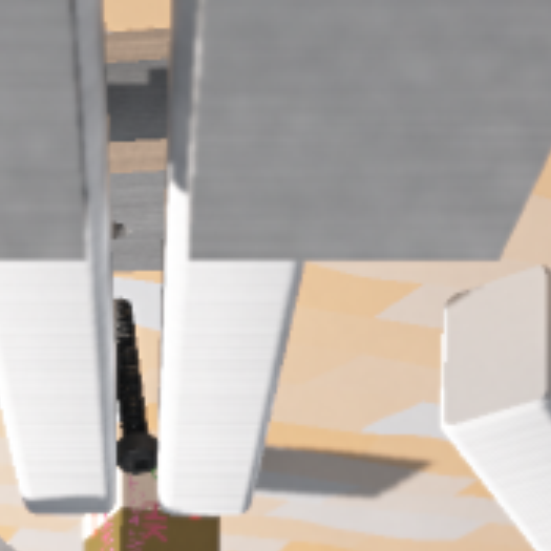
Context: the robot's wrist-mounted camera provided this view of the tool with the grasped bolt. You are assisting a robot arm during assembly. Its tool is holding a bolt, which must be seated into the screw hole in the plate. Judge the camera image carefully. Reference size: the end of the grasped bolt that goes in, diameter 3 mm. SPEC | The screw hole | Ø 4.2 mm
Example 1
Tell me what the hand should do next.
Swing the bolt's tail end 6° to the left and 16° away from the viewer, pivoting on its leading end. Move the bolt 0.9 mm to the left and 4.2 mm away from the viewer. Then guide it straight in.

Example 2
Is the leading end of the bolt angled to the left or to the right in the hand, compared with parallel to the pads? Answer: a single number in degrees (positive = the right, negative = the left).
-6

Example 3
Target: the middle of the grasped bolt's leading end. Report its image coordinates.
(119, 305)

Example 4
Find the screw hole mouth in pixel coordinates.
(112, 230)

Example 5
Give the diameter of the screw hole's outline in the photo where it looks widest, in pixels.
36

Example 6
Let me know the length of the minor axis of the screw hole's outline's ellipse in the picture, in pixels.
16

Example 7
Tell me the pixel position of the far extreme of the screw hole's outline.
(112, 238)

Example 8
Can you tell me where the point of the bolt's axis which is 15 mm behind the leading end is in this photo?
(132, 415)

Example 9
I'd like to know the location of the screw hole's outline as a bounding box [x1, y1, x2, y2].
[94, 222, 130, 238]

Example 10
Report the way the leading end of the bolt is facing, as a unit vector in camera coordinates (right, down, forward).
[-0.10, -0.87, 0.48]

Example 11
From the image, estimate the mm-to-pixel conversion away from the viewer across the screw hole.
3.9

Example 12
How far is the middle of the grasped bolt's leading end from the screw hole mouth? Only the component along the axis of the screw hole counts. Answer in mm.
11.1 mm

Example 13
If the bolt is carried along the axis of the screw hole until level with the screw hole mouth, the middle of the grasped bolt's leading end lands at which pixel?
(120, 214)
